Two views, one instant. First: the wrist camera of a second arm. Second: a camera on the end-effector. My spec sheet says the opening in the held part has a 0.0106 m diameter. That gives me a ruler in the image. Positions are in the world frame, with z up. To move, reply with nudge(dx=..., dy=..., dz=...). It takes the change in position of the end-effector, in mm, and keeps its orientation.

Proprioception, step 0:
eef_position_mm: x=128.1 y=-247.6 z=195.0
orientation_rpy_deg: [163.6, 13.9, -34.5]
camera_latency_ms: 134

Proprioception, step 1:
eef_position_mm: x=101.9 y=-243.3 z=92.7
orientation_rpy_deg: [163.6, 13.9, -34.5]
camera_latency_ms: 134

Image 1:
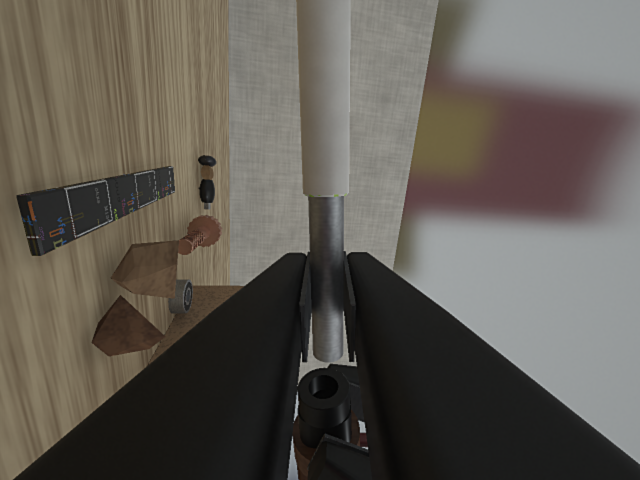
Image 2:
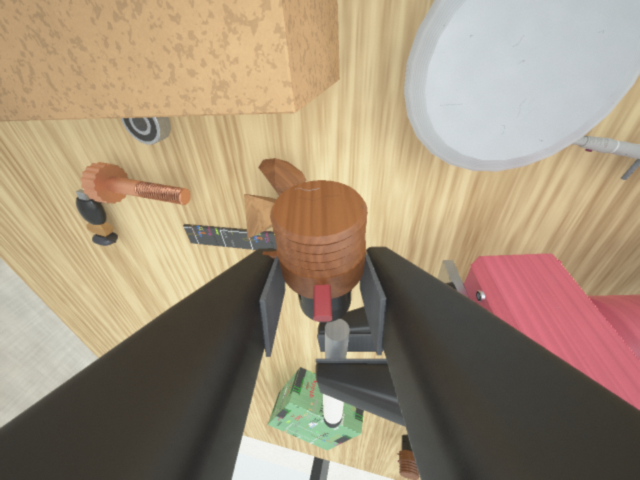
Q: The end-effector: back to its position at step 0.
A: nudge(dx=26.2, dy=-4.3, dz=102.3)
